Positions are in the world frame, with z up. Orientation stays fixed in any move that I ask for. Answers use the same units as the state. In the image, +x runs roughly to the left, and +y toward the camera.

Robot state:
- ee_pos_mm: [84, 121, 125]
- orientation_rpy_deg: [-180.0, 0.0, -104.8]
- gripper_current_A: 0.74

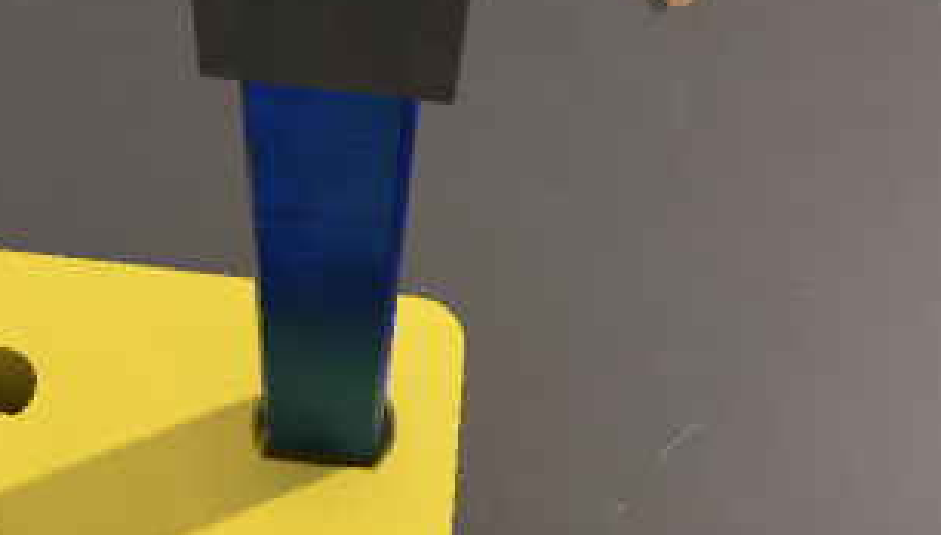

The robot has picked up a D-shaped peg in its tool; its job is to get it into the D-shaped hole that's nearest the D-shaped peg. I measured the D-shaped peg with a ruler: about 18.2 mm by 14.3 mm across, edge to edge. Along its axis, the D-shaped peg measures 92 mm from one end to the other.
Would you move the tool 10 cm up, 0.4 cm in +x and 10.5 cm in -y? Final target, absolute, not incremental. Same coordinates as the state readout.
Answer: [88, 16, 225]
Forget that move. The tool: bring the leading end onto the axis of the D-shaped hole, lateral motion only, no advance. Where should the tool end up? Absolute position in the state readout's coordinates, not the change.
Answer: [84, 121, 125]
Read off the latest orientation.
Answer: [-180.0, 0.0, -104.8]
